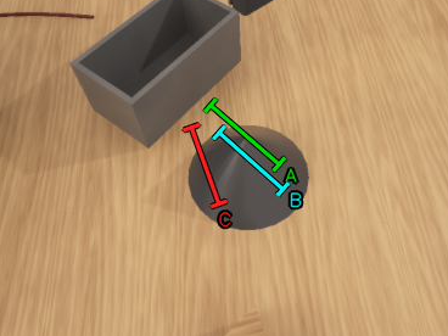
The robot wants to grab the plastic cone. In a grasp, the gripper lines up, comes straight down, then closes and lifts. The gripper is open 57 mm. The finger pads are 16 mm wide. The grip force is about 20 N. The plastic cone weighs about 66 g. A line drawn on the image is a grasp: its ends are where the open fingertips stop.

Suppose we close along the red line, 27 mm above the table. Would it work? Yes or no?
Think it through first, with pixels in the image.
Open fingertips: (191, 127) and (218, 203)
Way in: clear.
Between the pads: nothing. They close 4 mm to the side of it.
Answer: No
